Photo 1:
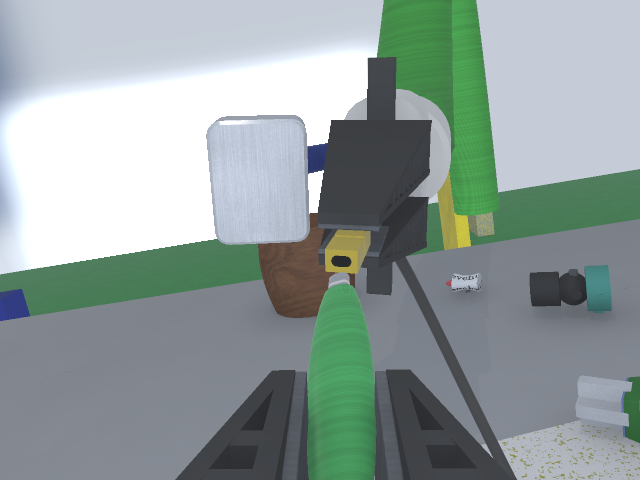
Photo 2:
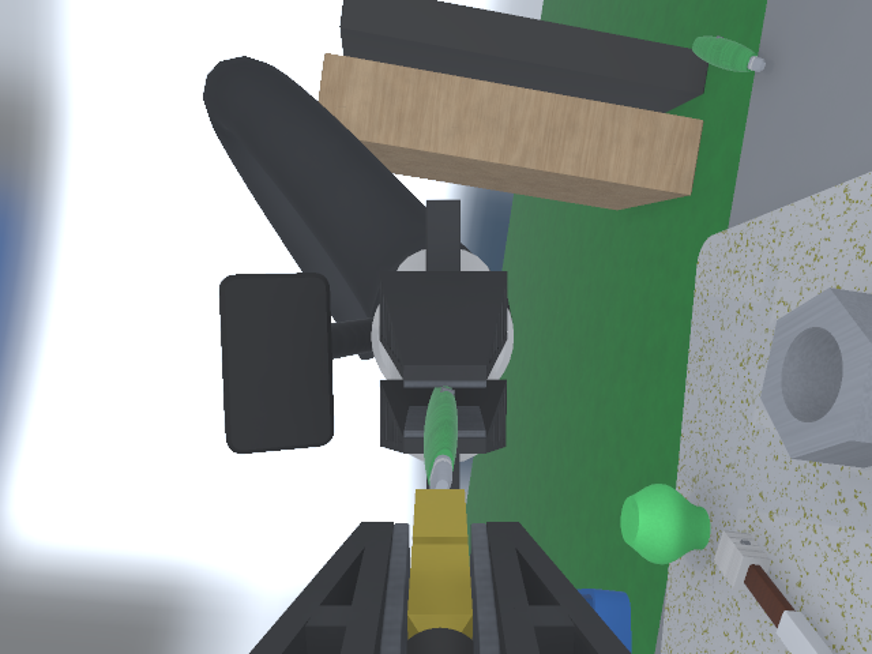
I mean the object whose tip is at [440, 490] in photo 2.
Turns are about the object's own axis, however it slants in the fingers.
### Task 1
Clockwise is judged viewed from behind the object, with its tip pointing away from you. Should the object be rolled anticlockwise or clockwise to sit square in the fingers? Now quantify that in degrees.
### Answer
Clockwise, 16.2°
